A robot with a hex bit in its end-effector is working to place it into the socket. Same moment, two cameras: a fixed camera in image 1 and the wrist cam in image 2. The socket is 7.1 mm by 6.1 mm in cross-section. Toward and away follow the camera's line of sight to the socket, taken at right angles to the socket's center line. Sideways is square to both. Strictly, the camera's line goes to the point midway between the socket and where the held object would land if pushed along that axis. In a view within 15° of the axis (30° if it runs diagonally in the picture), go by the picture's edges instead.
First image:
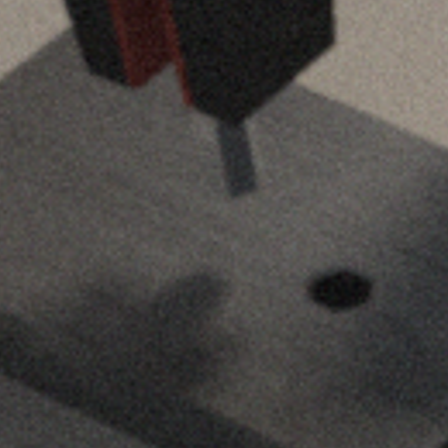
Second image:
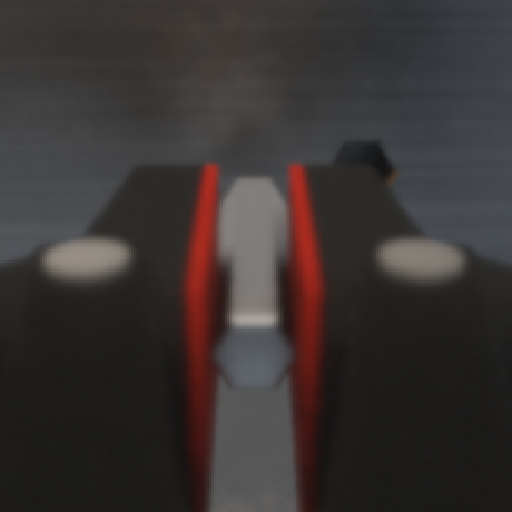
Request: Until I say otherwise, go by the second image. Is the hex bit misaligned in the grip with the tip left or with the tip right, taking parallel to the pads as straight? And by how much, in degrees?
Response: 0°

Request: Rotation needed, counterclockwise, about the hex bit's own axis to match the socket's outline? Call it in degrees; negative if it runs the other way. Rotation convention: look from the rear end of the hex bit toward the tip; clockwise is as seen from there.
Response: -1

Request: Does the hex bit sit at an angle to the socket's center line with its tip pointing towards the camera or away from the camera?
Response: Away

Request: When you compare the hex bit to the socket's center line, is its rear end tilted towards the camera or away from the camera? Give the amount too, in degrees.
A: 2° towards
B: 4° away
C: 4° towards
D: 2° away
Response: A

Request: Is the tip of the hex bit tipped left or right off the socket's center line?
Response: Right

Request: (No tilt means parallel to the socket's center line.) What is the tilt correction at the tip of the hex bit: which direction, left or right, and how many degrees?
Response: Left, 4°
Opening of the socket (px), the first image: x=340, y=287
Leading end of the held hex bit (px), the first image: x=236, y=183
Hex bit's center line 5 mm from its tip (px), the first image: x=228, y=145
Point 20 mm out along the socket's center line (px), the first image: x=323, y=143
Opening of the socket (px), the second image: x=363, y=172
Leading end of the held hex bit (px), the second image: x=253, y=204
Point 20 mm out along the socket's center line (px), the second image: x=404, y=241
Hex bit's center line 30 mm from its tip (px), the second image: x=253, y=346
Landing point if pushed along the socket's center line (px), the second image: x=247, y=176
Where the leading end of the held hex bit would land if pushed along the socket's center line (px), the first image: x=245, y=246
